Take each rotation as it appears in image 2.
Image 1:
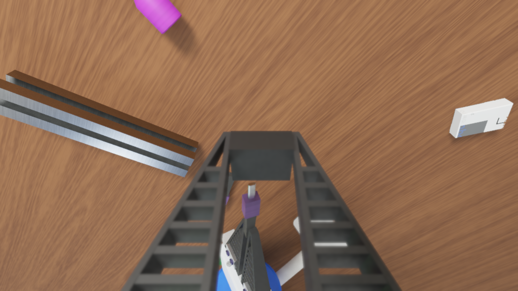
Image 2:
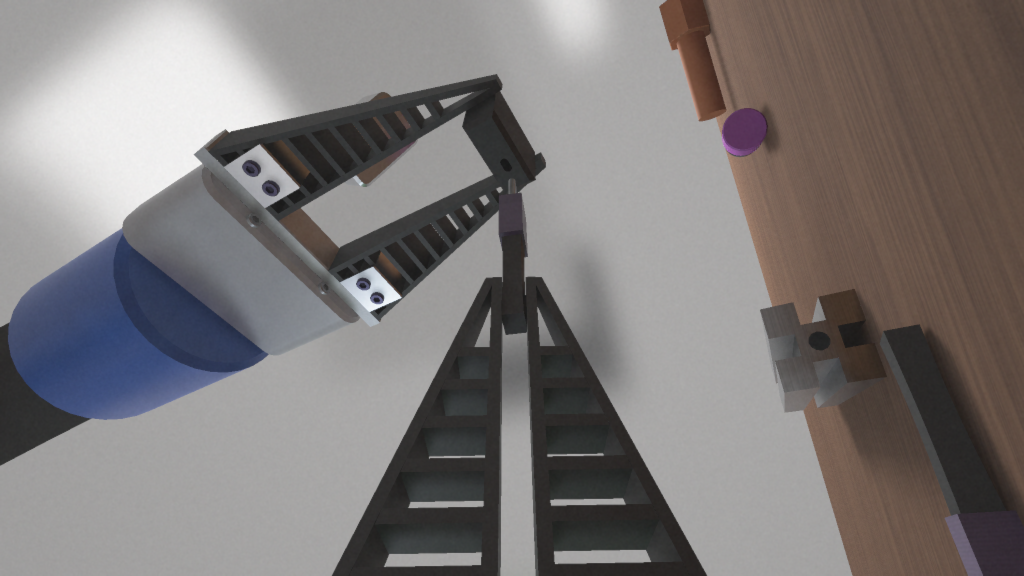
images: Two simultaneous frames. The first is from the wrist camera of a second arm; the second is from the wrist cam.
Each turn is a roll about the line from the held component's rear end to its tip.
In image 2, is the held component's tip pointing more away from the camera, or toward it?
Away

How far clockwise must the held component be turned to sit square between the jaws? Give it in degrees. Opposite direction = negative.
8
